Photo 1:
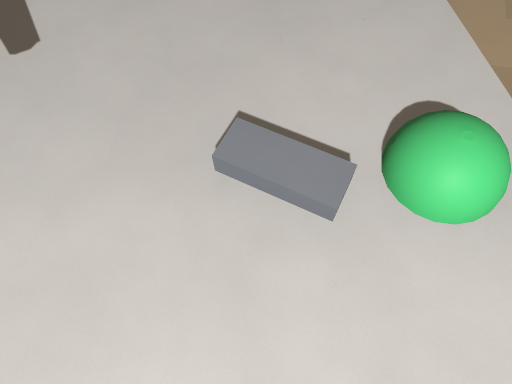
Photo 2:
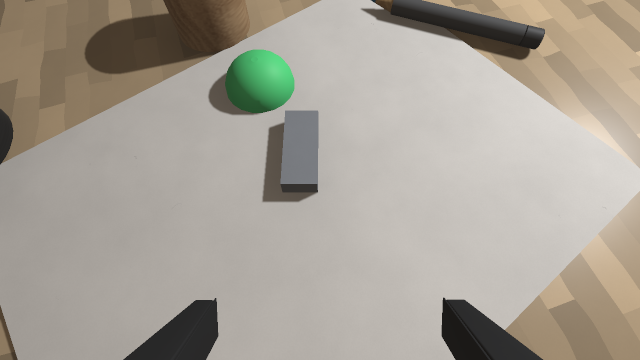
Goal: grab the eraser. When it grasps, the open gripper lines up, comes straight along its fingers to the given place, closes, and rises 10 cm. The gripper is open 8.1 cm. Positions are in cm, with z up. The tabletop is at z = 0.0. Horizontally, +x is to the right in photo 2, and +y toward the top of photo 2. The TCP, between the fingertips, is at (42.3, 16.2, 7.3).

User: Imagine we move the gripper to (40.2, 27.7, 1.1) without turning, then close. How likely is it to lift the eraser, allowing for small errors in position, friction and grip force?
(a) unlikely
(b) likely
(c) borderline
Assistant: b

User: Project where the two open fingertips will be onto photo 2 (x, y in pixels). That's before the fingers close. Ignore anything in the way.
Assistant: (236, 145) and (356, 144)

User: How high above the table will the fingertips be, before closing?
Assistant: 1.1 cm

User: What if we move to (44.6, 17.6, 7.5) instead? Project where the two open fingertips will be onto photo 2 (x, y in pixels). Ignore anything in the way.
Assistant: (282, 275) and (498, 275)

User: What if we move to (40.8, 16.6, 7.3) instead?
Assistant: (180, 306) and (400, 305)
